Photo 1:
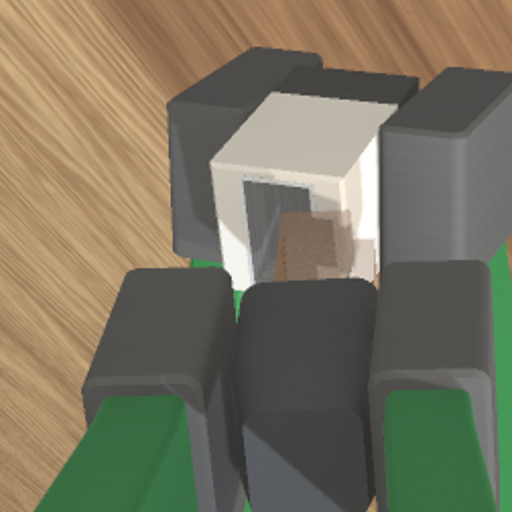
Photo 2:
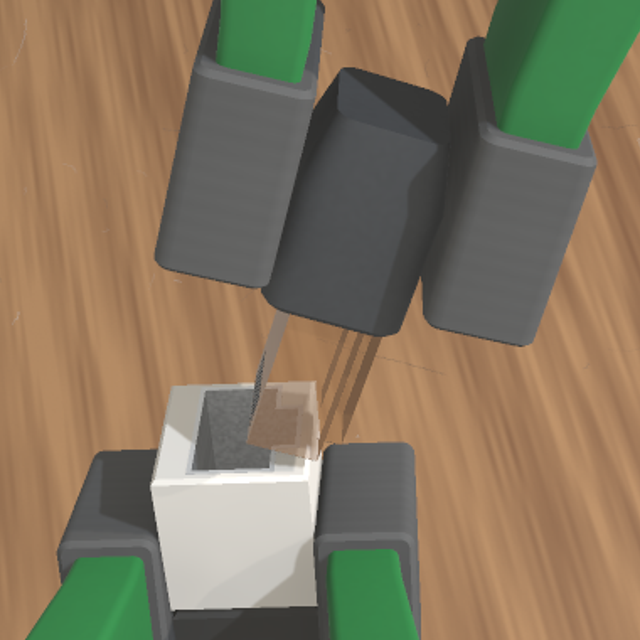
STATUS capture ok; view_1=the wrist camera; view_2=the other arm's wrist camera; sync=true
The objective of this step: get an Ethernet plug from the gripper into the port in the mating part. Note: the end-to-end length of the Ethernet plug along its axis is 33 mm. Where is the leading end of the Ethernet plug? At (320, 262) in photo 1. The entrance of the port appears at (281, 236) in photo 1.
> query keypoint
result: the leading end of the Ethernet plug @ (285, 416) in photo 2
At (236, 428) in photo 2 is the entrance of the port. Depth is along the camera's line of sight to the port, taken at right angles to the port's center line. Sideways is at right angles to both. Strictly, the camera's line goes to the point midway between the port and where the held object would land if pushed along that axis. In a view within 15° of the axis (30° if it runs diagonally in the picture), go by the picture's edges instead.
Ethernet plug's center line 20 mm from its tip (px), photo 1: (312, 376)
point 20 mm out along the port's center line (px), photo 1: (194, 350)
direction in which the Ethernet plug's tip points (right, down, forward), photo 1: [-0.02, -0.38, 0.92]
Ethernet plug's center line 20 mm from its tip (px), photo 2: (347, 237)
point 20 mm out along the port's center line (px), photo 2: (214, 248)
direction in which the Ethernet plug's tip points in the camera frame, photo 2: [-0.30, 0.83, 0.46]
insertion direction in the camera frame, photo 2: [0.04, 0.85, 0.52]
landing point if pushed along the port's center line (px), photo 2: (286, 433)
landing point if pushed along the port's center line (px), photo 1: (327, 251)

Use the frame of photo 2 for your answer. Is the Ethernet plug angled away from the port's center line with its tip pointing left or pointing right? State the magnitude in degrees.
20° left

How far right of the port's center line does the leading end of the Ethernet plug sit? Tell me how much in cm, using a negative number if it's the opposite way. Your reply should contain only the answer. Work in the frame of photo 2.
0.47

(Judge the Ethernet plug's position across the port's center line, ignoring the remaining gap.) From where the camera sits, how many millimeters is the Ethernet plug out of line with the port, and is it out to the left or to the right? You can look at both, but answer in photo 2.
4.7 mm, to the right

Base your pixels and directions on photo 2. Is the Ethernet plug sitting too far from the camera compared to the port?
No

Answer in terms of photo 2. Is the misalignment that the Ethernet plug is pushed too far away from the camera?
No
